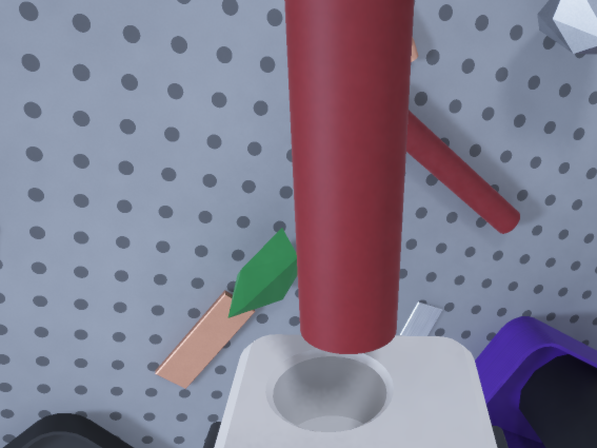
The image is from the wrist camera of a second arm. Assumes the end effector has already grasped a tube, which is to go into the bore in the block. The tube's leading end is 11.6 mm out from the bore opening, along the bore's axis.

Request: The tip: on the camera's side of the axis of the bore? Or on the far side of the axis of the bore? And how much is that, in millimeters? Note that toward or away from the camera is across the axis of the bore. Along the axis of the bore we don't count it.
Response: 1.6 mm to the far side
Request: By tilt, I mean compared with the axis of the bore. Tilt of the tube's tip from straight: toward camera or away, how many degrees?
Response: Toward, 4°
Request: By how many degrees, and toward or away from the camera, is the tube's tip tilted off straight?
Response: 4 degrees, toward the camera.
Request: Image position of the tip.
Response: (348, 327)
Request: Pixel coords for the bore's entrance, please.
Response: (329, 386)
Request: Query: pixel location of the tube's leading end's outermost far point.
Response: (347, 304)
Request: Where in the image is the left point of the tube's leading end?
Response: (300, 327)
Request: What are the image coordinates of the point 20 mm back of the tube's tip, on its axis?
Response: (348, 214)
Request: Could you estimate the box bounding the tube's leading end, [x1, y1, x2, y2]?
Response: [300, 304, 396, 354]
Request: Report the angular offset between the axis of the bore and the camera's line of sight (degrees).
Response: 49
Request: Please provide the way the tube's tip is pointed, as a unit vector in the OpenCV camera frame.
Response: [0.00, 0.86, 0.51]
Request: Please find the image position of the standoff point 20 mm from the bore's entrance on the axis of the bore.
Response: (327, 290)
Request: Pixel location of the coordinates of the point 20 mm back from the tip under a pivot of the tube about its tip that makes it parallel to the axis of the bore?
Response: (348, 217)
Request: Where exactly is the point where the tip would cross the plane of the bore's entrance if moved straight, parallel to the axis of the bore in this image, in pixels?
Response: (348, 380)
